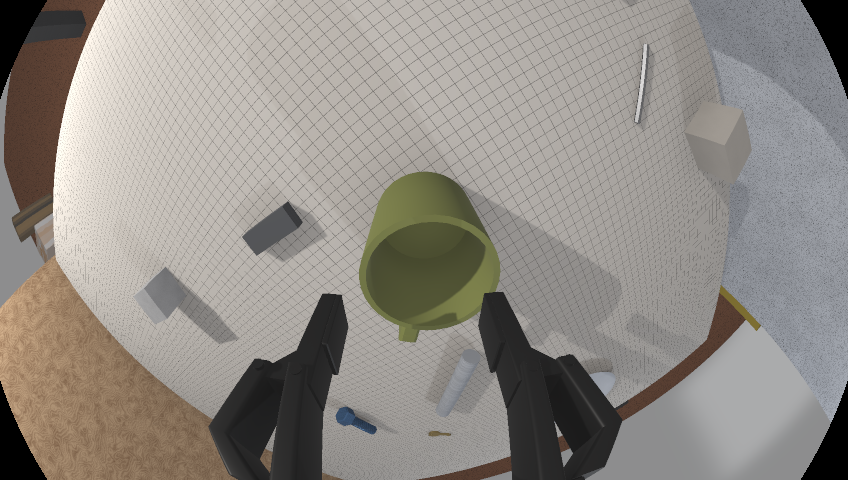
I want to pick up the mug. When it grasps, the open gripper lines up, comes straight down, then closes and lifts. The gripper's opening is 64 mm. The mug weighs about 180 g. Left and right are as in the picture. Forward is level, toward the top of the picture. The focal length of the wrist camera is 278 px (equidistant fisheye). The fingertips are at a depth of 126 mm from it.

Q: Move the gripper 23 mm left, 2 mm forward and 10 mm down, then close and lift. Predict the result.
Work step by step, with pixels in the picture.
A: Open fingertips: (304, 293) and (430, 295)
Their height above the table: 86 mm
Way in: clear.
Between the pads: nothing. They close 8 mm short of it.
Answer: The fingers miss it, and close on air.

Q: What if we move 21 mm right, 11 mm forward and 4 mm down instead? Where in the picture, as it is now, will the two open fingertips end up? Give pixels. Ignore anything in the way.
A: (387, 287) and (522, 283)

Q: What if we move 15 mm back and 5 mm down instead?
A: (352, 325) and (475, 323)
